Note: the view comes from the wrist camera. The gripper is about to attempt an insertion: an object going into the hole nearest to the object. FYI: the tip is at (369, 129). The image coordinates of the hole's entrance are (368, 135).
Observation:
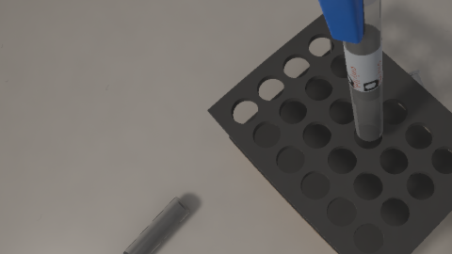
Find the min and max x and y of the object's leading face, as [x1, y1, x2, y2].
[357, 118, 381, 140]
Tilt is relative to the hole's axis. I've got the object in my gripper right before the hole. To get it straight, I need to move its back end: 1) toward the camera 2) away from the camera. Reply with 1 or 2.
1
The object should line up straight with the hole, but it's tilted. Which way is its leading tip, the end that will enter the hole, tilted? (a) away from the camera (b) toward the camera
b
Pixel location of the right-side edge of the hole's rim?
(382, 136)
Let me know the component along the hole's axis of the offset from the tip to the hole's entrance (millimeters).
10.4
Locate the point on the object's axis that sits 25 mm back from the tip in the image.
(368, 109)
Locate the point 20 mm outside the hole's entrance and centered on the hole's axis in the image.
(369, 122)
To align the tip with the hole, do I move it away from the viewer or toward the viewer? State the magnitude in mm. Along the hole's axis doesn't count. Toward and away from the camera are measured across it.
0.2 mm away
